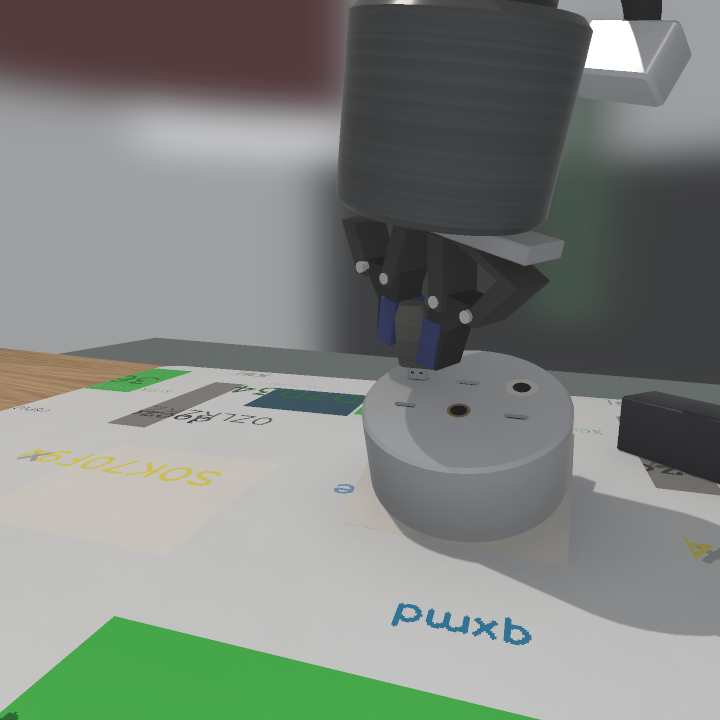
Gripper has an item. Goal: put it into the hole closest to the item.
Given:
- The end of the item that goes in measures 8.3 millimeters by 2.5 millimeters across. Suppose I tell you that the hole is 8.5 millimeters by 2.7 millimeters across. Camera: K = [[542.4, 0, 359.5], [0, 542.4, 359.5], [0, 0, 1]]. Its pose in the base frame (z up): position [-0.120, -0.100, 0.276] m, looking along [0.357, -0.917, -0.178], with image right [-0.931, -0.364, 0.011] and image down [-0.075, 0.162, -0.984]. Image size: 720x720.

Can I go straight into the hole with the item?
Yes. It's lined up and straight, so guide it straight in.
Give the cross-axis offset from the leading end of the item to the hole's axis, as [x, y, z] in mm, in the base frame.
[0.0, 0.0, 0.0]
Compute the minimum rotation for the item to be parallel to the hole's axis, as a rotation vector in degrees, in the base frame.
[0, 0, 0]
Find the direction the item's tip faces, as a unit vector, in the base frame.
[0.00, -0.36, -0.93]
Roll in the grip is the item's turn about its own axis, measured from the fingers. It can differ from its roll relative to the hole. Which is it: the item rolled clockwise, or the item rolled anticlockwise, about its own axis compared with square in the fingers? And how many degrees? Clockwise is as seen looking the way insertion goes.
anticlockwise, 31°
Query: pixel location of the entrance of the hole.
(418, 378)
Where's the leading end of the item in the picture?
(418, 377)
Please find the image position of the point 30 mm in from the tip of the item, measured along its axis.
(413, 313)
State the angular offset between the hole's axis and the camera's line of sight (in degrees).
58°
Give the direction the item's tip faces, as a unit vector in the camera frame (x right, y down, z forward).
[0.12, 0.86, 0.50]
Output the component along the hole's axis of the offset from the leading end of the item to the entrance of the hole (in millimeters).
0 mm
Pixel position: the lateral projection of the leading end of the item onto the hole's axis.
(418, 377)
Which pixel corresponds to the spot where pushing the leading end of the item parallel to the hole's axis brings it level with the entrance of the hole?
(418, 378)
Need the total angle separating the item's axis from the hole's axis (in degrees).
0°
